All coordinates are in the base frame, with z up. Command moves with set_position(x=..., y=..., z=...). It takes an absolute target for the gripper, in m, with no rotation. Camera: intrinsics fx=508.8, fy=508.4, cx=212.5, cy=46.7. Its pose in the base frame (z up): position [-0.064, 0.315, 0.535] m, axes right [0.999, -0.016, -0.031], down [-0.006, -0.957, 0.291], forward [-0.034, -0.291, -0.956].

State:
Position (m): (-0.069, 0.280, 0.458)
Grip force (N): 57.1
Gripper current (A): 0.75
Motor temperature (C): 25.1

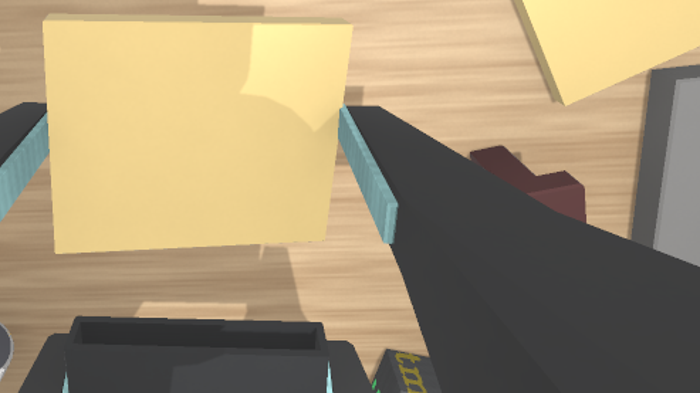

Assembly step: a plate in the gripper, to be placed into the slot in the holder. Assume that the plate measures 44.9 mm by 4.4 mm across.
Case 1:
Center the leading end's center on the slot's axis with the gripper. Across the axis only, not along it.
set_position(x=-0.069, y=0.280, z=0.456)
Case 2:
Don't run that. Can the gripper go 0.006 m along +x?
set_position(x=-0.063, y=0.280, z=0.458)
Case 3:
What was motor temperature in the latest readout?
25.1 C
